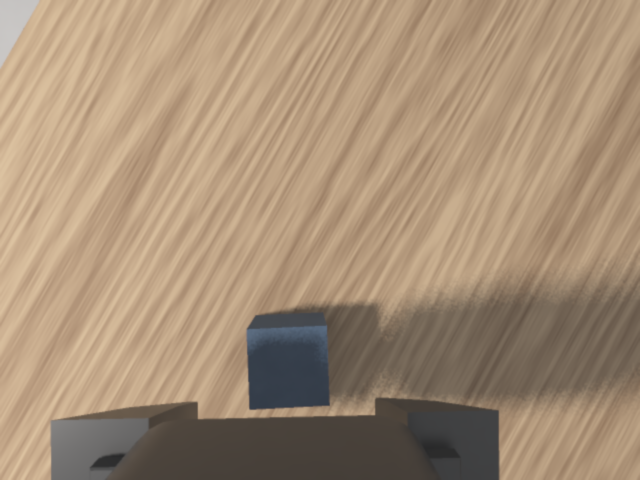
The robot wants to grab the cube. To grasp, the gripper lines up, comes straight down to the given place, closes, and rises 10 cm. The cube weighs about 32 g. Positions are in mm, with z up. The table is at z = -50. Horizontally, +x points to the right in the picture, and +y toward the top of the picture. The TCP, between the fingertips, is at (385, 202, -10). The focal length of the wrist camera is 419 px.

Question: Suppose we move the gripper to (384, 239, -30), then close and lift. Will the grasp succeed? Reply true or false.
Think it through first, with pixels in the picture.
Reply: Open fingertips: (208, 311) and (365, 309)
Their height above the table: 20 mm
Way in: clear.
The fingers overlap it by 13 mm from their tips.
Width at the pads: 32 mm
Once gripped, the pads press on it head-on.
Weight: about 32 g
Center of mass: (289, 356), 16 mm horizontally from the middle of where it's gripped
The pads can hold that.
Answer: true
